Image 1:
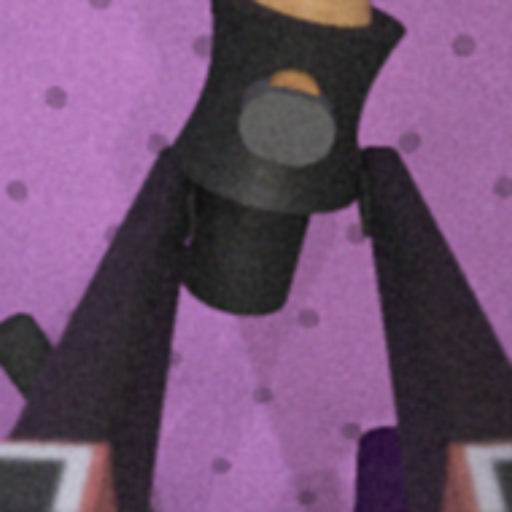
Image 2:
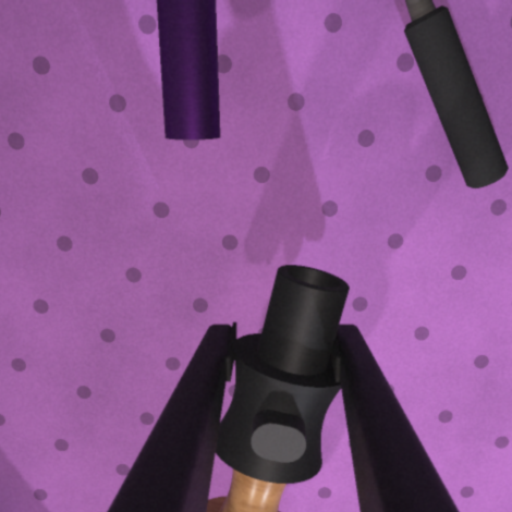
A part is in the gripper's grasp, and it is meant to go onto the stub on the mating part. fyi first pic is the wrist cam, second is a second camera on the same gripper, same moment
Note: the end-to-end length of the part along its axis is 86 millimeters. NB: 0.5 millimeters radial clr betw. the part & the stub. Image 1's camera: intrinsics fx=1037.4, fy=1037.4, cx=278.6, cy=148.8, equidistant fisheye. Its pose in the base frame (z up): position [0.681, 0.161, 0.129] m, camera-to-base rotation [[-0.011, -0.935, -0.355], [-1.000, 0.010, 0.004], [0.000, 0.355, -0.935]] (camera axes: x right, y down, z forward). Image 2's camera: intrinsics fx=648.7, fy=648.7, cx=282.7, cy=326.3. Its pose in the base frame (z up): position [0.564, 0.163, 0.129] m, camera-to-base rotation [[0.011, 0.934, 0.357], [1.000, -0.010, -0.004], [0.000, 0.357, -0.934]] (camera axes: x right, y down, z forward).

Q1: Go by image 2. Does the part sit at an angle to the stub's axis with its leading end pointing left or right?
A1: Right

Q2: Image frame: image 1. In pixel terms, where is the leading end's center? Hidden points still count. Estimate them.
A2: (234, 288)

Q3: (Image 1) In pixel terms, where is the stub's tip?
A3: (390, 445)

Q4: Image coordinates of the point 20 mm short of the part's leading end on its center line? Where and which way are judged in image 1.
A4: (264, 170)

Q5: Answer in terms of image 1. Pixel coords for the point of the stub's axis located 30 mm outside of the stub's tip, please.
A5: (400, 288)

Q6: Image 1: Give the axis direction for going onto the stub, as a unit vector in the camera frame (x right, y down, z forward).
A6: [0.00, 0.94, 0.35]

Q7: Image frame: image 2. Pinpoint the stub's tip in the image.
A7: (193, 137)

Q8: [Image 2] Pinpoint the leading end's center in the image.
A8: (313, 277)

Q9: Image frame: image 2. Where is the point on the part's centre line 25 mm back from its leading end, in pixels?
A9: (287, 376)

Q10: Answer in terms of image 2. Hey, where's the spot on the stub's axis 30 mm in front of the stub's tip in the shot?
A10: (199, 277)

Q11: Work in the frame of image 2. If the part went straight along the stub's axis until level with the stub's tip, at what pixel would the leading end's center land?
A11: (316, 137)

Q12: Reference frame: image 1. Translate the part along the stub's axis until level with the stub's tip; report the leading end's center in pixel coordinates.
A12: (237, 445)
